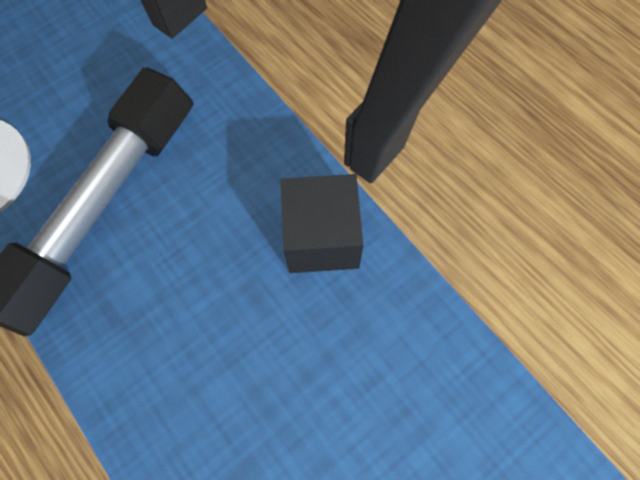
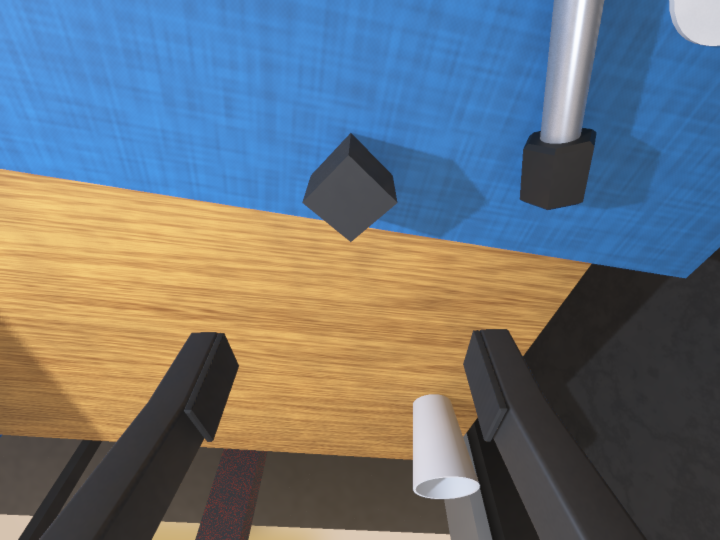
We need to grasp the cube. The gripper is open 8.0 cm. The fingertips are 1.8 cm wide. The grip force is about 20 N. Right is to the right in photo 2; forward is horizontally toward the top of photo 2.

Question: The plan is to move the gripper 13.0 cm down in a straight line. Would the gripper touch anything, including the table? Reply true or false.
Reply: false
